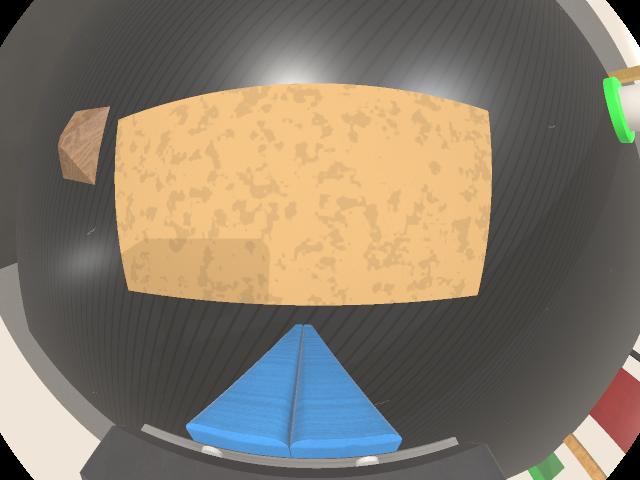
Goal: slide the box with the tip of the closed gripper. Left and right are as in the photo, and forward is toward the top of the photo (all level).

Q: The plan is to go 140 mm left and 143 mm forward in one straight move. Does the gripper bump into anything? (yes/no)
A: yes
